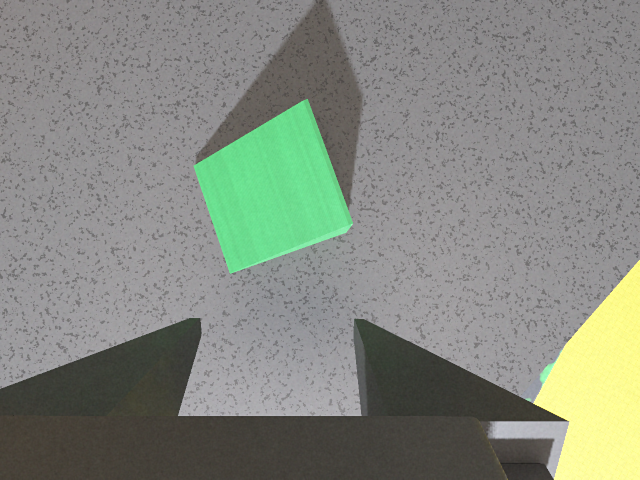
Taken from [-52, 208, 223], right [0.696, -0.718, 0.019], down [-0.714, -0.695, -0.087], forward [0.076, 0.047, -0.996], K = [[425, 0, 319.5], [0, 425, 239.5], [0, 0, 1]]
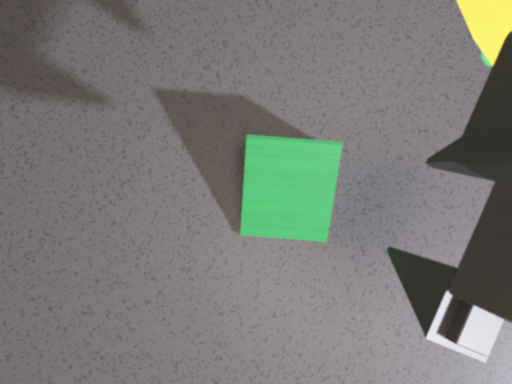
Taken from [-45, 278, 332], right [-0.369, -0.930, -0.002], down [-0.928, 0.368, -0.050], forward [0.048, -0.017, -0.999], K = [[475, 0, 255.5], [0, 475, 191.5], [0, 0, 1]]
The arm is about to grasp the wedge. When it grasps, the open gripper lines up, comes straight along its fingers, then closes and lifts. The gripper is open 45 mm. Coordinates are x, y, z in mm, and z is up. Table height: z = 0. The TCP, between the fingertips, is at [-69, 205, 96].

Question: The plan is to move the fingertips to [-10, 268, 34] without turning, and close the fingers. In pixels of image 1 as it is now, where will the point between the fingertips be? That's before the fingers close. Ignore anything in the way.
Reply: [280, 119]

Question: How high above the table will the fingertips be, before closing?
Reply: 34 mm

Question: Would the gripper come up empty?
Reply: Yes
